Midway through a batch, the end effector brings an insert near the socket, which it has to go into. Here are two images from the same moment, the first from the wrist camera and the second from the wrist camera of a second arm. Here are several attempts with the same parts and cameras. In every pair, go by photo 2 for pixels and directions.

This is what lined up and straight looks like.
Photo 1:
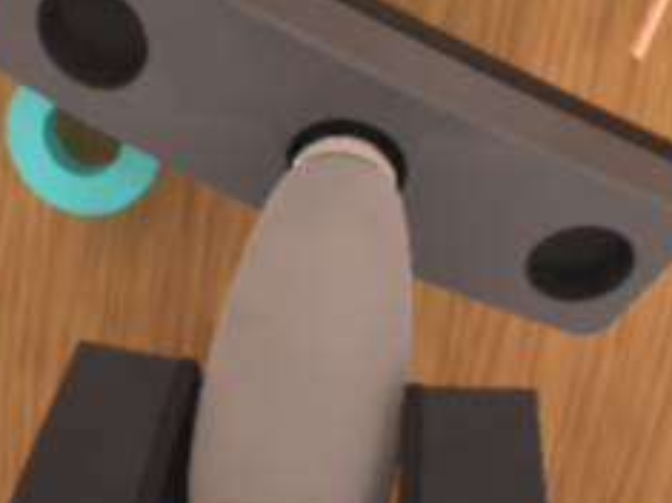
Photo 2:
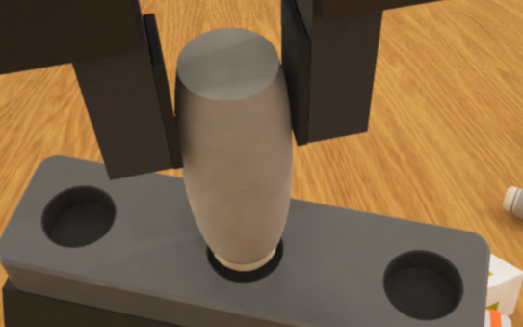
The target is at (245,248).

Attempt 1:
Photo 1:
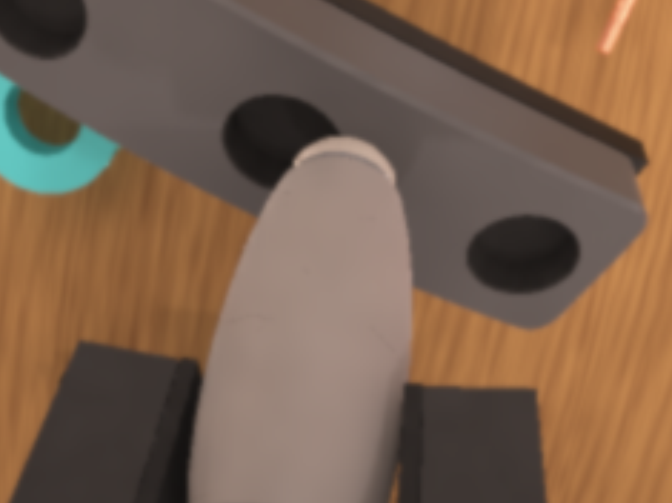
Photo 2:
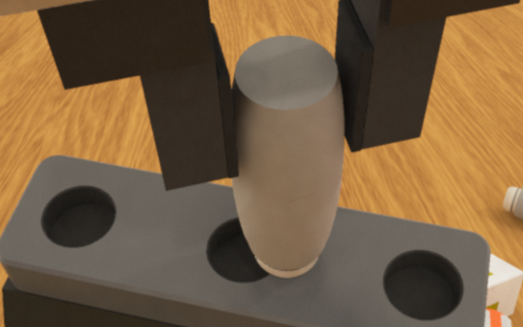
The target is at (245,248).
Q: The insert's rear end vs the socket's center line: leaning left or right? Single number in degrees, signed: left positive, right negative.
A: 0.0
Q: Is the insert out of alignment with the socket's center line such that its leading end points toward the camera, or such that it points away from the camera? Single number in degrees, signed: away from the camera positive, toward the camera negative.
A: 0.0
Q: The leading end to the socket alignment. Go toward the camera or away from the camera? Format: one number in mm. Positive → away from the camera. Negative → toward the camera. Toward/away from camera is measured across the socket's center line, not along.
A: 1.9
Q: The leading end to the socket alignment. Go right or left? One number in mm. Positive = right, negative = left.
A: -10.0
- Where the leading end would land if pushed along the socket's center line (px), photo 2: (287,253)
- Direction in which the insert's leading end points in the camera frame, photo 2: [0.02, 0.58, 0.82]

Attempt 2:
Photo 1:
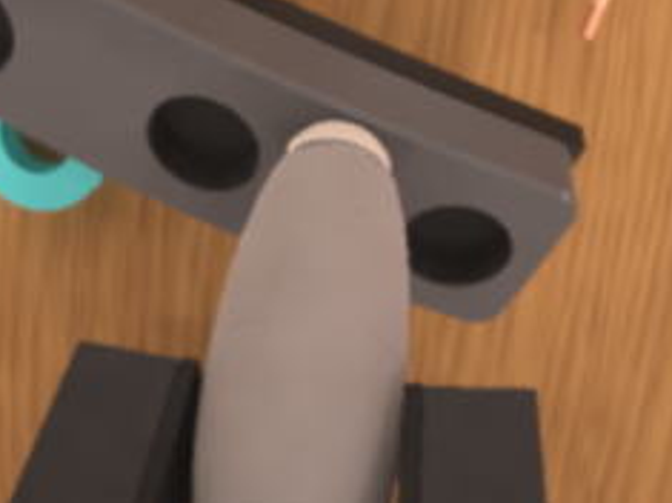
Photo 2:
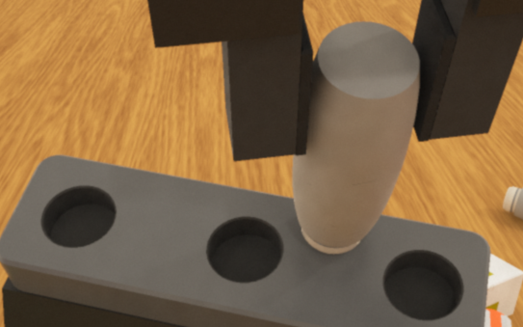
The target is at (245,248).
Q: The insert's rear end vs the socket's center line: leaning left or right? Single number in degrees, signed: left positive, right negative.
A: -3.3
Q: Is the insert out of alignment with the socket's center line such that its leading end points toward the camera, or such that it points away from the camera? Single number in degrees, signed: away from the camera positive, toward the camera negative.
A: 3.6
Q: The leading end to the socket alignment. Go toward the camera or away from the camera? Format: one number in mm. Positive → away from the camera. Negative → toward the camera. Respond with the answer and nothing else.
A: -5.1
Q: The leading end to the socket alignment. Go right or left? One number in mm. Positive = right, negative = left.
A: -21.0
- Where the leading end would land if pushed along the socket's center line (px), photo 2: (331,230)
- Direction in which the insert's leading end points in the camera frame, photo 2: [-0.04, 0.52, 0.85]

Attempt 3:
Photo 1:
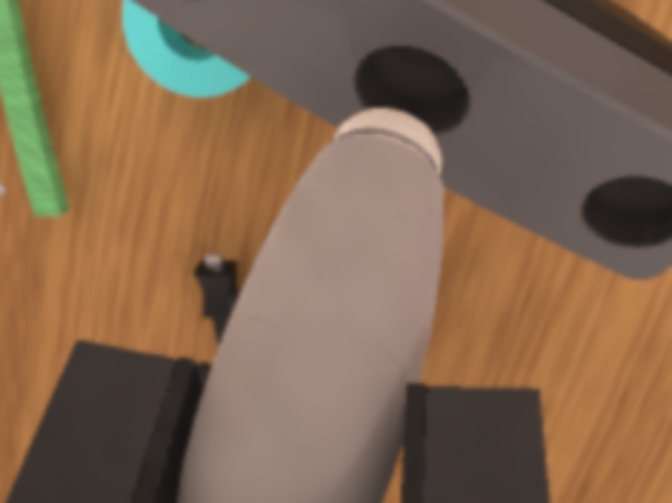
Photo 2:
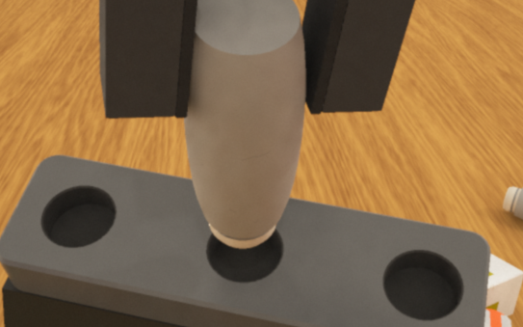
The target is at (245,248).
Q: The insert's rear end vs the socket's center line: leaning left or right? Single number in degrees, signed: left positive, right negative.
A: -3.3
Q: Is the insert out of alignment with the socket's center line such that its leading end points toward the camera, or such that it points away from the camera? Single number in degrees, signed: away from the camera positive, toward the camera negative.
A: 0.0
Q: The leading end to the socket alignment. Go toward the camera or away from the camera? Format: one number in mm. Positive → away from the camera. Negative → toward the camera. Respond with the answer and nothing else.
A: 0.0
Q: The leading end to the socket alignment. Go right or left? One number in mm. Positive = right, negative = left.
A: 0.0
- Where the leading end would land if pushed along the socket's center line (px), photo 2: (245,248)
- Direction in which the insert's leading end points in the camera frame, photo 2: [-0.04, 0.58, 0.81]

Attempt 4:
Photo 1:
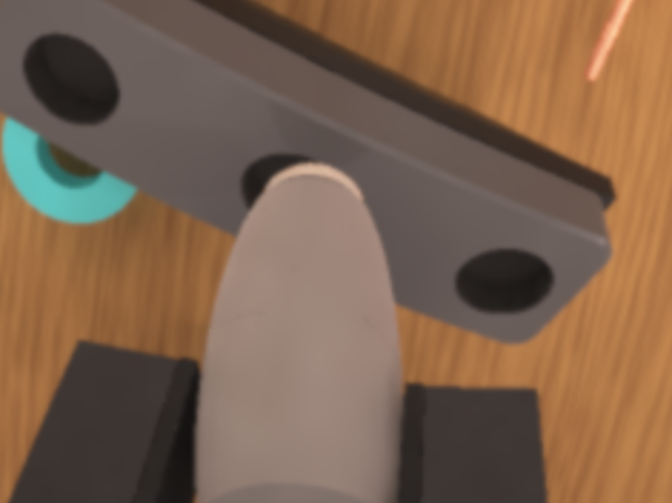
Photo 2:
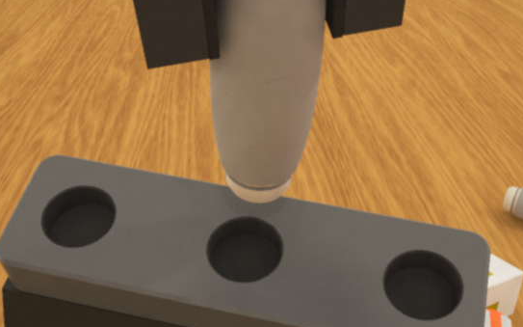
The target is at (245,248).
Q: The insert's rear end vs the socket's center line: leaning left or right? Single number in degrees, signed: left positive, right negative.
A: -5.0
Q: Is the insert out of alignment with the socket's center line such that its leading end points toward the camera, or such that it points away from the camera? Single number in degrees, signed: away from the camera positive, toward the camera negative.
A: -9.0
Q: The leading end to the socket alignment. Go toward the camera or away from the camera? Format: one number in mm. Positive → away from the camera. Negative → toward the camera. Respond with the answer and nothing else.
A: -10.7
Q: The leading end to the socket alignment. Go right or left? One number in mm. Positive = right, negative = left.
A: -4.3
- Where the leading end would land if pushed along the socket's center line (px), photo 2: (259,210)
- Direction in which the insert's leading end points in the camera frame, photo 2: [-0.06, 0.70, 0.71]

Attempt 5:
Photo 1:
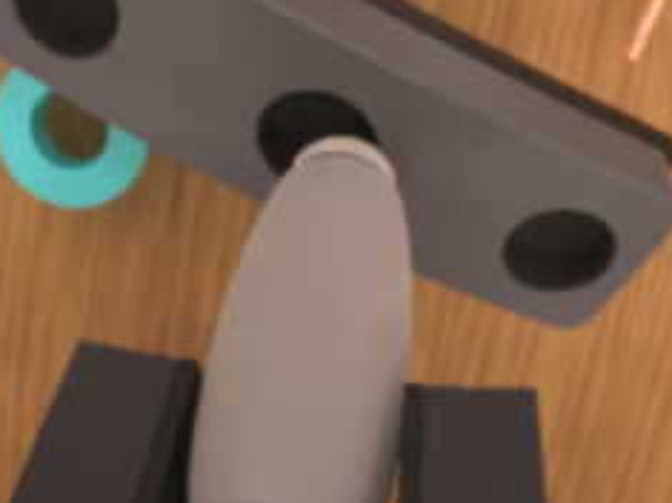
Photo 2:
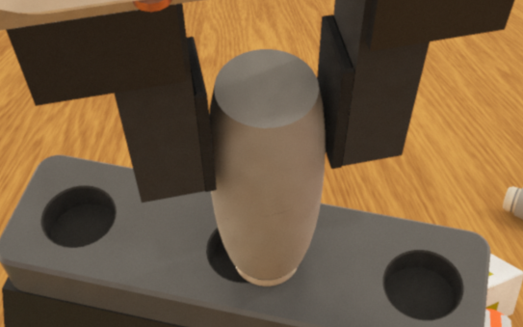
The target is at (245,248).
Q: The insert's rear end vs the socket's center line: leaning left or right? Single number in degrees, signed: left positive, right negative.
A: -1.2
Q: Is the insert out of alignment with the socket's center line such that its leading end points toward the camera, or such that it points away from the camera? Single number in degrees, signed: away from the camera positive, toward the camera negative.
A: 1.7
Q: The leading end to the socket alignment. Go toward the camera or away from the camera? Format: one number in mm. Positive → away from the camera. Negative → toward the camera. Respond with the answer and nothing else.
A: 4.0
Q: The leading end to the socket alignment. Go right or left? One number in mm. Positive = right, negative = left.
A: -5.0
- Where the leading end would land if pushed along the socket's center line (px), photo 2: (266,261)
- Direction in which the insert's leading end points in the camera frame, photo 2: [-0.01, 0.55, 0.83]
